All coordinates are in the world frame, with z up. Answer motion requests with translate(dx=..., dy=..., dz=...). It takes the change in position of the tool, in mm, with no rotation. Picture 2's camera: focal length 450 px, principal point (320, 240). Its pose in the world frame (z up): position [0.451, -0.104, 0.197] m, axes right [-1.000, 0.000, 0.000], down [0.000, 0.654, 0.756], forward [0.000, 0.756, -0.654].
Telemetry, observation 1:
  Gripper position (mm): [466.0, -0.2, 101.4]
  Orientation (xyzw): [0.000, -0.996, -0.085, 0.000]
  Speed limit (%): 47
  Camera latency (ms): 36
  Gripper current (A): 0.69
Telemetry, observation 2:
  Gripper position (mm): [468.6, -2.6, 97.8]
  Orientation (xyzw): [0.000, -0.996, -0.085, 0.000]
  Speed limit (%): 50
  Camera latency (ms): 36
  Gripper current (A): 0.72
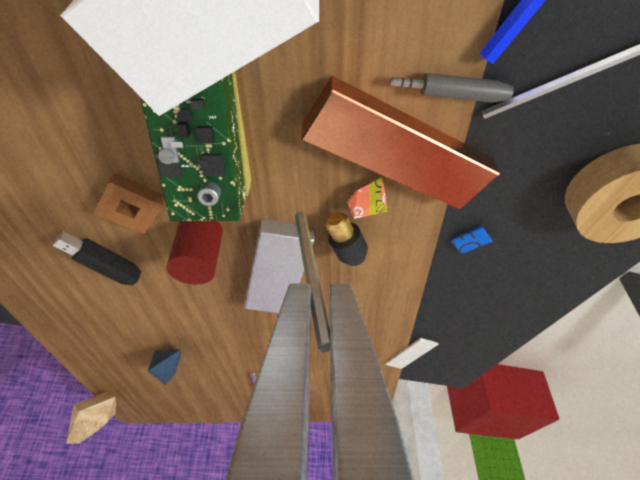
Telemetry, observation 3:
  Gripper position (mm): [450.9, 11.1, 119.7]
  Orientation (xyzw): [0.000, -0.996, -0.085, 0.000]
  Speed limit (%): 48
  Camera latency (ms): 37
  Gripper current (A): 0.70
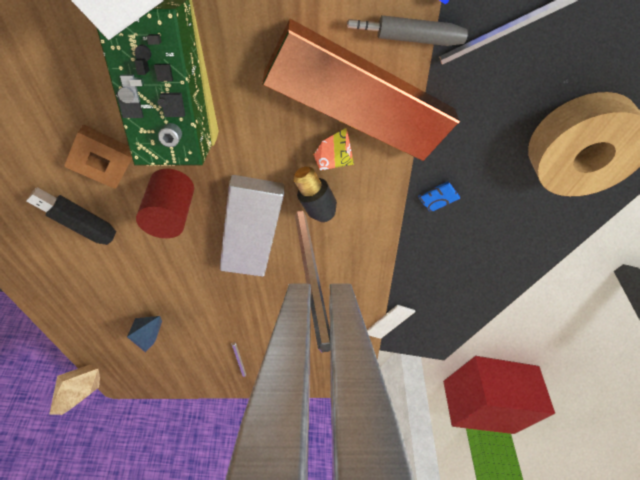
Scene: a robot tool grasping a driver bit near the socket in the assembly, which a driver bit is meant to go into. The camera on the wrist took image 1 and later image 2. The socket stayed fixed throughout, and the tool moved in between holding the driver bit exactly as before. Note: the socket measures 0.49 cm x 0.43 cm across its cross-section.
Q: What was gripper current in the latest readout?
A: 0.70 A
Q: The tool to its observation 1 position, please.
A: translate(dx=15.1, dy=-11.3, dz=-18.3)
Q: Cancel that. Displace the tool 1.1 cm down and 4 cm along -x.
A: translate(dx=-40.0, dy=0.0, dz=-11.0)
